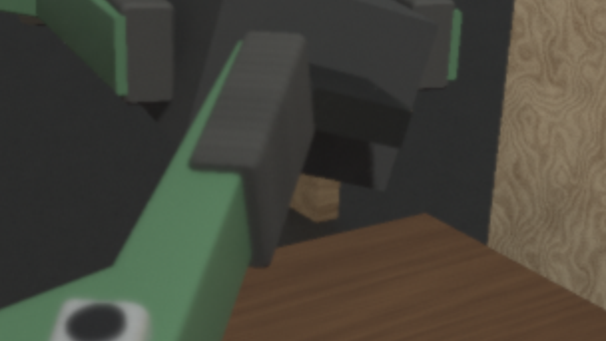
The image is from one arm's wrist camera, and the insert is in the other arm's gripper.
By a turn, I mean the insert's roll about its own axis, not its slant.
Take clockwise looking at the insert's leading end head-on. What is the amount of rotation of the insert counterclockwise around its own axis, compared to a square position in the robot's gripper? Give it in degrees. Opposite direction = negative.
-16
